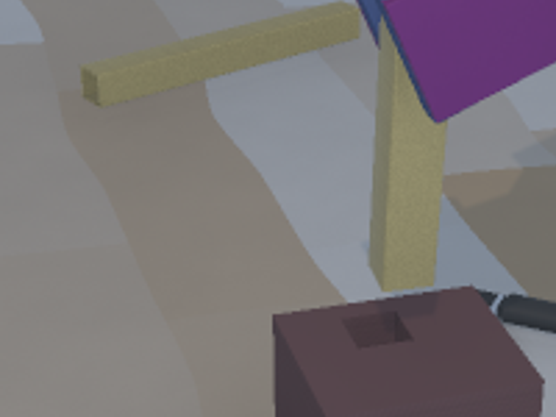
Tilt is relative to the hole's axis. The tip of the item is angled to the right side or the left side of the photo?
It is angled to the left side.
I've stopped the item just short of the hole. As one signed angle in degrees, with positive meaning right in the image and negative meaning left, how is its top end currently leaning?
2°
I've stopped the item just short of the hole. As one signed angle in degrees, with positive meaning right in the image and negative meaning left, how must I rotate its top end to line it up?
-2°
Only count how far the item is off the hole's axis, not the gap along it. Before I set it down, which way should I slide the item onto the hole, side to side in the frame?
Left
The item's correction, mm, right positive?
-4.2 mm
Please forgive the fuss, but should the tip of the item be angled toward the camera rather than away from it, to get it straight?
Yes
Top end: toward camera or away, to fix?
away
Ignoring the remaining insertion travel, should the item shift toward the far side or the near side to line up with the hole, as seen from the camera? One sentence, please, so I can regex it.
It should shift toward the near side.
